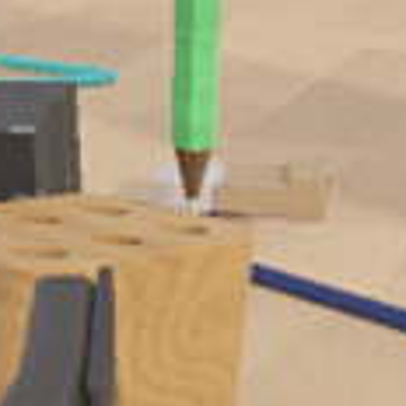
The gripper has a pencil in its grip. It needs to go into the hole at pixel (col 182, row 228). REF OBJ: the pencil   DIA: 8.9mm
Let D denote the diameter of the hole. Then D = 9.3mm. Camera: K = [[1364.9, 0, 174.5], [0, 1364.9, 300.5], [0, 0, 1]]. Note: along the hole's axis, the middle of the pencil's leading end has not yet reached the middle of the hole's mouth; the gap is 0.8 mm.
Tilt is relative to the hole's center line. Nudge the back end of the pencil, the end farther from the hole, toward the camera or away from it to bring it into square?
Away from it
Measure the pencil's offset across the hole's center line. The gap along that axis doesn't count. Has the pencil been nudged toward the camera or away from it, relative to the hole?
Away from it
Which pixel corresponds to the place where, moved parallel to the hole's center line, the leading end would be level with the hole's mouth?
[190, 218]
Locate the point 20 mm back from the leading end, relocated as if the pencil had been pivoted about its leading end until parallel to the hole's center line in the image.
[201, 108]
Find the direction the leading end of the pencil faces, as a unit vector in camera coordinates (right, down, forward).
[-0.02, 0.88, 0.47]
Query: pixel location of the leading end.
[191, 214]
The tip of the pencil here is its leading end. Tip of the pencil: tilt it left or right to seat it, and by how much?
Left by 3.5°
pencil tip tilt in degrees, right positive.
3.5
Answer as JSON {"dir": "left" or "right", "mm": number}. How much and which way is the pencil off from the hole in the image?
{"dir": "right", "mm": 1.4}
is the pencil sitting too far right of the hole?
yes
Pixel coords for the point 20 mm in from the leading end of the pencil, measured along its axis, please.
[194, 114]
